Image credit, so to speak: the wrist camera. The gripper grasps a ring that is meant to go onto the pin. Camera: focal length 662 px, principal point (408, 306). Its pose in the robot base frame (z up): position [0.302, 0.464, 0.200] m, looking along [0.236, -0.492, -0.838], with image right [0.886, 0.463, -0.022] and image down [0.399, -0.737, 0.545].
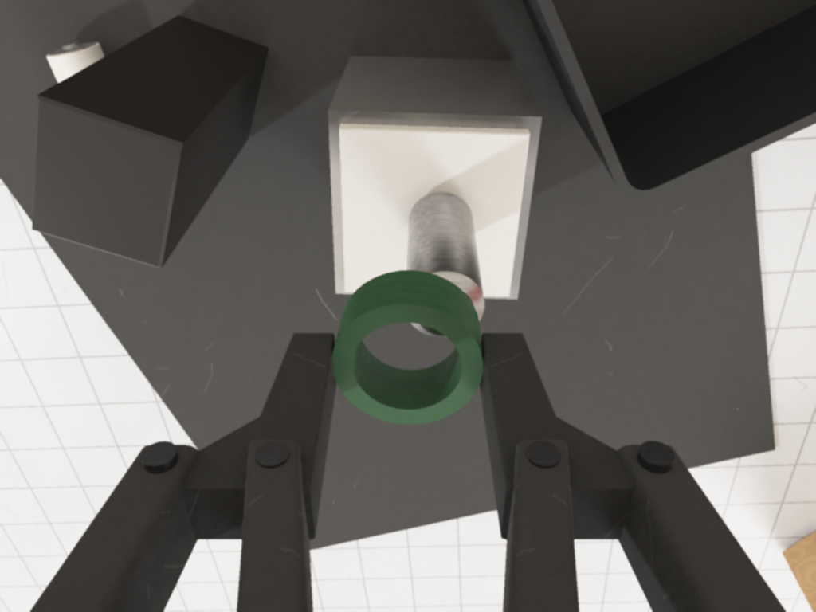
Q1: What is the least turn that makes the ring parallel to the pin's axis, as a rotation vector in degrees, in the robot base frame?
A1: [0, 2, 0]
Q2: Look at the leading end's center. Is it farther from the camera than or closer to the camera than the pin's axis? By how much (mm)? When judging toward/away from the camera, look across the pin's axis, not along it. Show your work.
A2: Leading end at (410, 329), pin at (444, 311)
Gap along the axis ≈ 2.0 mm
Pushed straight on, it lands at (410, 323)
Its miss has a component of 12.0 px farther from the camera
Scale that way ≈ 4.43 px/mm
Offset = 12.0 / 4.43 = 2.7 mm
Final answer: Farther, 2.7 mm
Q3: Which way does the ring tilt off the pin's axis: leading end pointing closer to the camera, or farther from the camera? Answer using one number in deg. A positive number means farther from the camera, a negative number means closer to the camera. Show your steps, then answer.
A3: Leading end at (410, 329)
10 mm back along its center line: (407, 362)
If it were straight, that would be at (408, 363)
The difference has a component of 0.5 px closer to the camera
At about 4.57 px/mm, that's 0.5 / 4.57 = 0.1 mm
Its tail end leans asin(0.1 / 10) = 1° that way, so its leading end points farther from the camera
Final answer: +1
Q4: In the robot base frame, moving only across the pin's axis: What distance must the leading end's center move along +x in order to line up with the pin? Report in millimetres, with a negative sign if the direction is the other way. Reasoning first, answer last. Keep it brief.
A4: Move right ≈ 6.5 mm, along [0.88, 0.48, 0.00]
Move farther from the camera ≈ -2.7 mm, along [0.48, -0.88, 0.00]
x: 6.5 × 0.88 + -2.7 × 0.48 = 4.4 mm
Final answer: +4.4
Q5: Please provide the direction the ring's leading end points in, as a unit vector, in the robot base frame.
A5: [0.03, 0.00, -1.00]
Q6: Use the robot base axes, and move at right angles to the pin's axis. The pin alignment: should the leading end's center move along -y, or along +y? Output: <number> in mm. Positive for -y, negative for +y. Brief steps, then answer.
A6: Move right ≈ 6.5 mm, along [0.88, 0.48, 0.00]
Move farther from the camera ≈ -2.7 mm, along [0.48, -0.88, 0.00]
y: 6.5 × 0.48 + -2.7 × -0.88 = 5.5 mm
Final answer: -5.5
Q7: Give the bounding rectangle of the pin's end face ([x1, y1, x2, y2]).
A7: [415, 286, 474, 335]
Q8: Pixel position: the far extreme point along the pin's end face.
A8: (444, 335)
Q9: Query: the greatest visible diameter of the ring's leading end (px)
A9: 138 px
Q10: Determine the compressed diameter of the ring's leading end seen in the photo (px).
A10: 114 px
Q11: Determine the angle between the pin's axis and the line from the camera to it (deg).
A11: 34°
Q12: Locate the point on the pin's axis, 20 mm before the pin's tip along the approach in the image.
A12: (447, 380)
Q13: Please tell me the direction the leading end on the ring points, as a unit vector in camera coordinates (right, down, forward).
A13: [0.05, -0.54, 0.84]
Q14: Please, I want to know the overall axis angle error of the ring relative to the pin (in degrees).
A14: 2°
